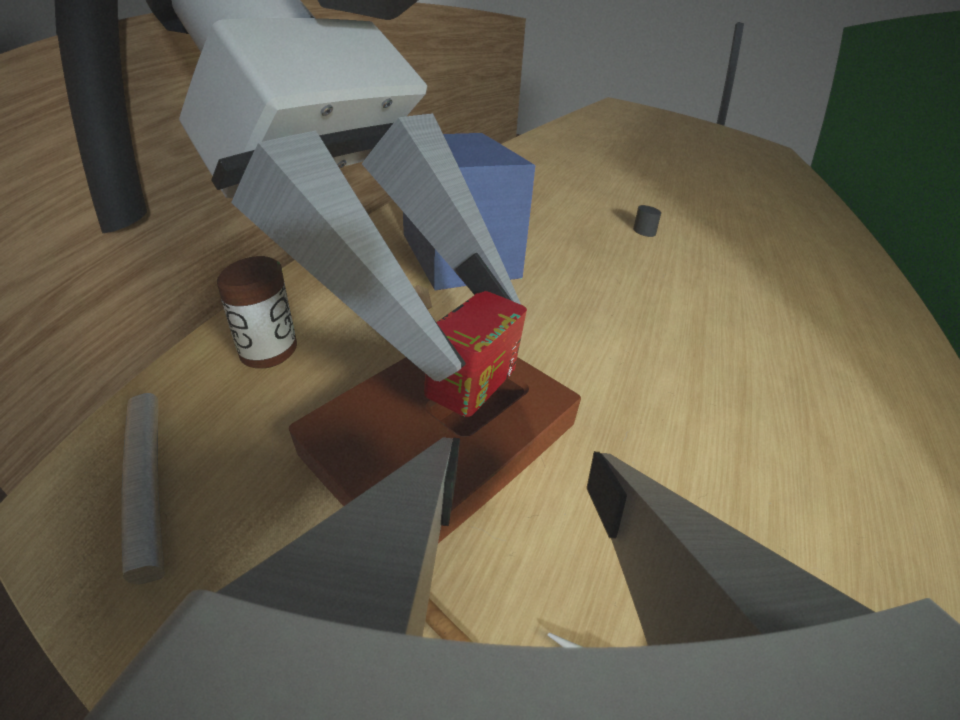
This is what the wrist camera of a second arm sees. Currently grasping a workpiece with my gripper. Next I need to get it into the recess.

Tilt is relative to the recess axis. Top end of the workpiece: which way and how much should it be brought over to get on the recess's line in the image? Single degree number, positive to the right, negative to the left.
-3.5°

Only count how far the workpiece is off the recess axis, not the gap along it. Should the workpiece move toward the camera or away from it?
away

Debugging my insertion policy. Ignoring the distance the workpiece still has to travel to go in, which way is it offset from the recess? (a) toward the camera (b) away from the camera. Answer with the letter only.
a

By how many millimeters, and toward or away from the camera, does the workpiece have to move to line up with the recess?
5.7 mm away from the camera.

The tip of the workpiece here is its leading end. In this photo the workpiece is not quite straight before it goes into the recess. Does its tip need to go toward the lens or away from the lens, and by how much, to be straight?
Away from the lens, 3.0°

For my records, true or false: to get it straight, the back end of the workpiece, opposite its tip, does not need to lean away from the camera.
True

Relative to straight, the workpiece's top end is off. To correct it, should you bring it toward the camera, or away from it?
toward

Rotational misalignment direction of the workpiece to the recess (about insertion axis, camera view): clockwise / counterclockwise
counterclockwise

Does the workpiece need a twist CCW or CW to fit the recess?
It needs a 12.3° twist CW.

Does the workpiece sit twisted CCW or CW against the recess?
It sits twisted 12.3° CCW.

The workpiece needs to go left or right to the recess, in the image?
Right
